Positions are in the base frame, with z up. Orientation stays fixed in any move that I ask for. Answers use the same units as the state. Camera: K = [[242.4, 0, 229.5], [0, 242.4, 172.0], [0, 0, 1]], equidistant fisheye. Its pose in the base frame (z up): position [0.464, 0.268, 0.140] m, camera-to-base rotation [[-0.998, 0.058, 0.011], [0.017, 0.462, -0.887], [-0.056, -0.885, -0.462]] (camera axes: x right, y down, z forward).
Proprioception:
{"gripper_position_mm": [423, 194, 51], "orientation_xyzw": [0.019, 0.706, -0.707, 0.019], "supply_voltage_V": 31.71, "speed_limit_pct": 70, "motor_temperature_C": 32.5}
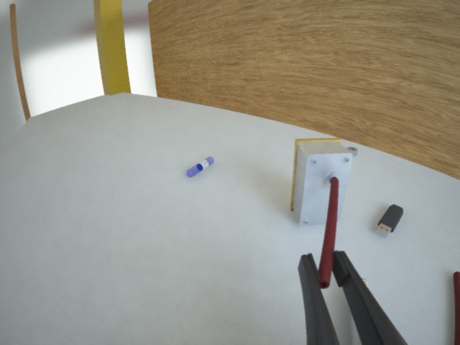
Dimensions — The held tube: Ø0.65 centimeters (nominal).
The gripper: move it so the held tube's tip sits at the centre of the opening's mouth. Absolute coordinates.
[423, 192, 50]

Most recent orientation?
[0.019, 0.706, -0.707, 0.019]
